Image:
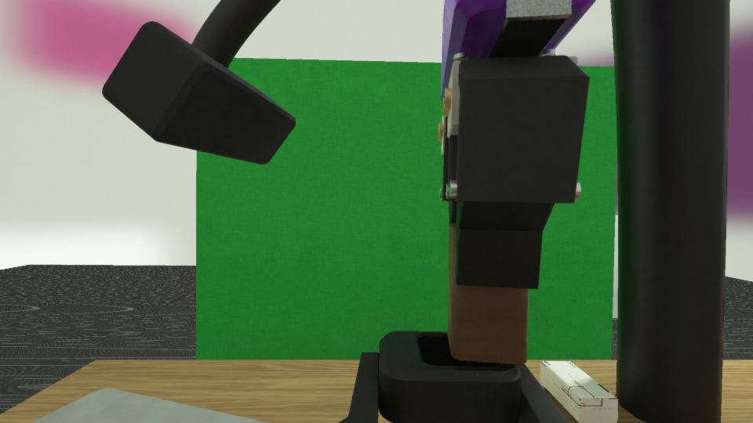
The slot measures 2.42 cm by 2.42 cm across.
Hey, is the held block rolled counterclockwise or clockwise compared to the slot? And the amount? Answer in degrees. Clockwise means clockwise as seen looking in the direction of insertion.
Clockwise, 7°
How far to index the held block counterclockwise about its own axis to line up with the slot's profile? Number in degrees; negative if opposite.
+7
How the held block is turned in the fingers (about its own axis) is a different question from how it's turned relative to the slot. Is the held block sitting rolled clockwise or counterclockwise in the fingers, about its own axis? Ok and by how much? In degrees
0°
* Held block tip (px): (483, 347)
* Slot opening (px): (455, 347)
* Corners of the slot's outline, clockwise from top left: (416, 333), (480, 334), (502, 365), (424, 364)
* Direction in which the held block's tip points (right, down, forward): [0.00, 1.00, 0.04]
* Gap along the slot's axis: 0.9 mm
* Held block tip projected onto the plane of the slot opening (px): (483, 350)
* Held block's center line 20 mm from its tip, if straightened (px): (485, 290)
